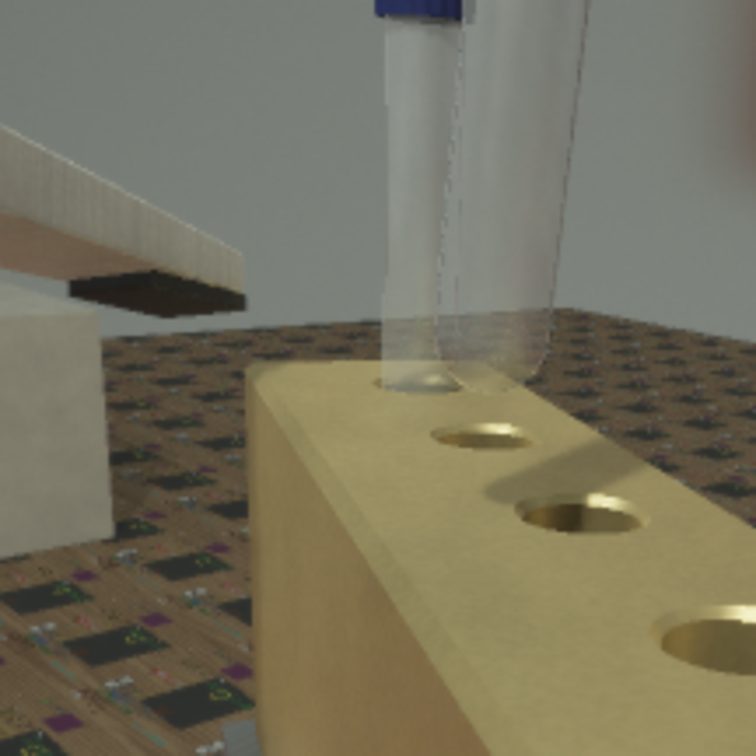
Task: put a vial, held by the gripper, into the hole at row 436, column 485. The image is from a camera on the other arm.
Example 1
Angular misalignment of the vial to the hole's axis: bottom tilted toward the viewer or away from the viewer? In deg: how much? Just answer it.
toward, 2°
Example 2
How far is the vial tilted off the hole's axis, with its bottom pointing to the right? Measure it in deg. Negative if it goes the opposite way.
-4
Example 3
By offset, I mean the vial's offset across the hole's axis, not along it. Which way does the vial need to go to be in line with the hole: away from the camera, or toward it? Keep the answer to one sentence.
It needs to go away from the camera.
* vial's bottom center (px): [485, 391]
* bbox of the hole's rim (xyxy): [437, 425, 534, 448]
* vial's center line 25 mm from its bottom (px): [521, 53]
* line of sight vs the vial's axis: 80°
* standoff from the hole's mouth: 11 mm
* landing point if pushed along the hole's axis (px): [481, 519]
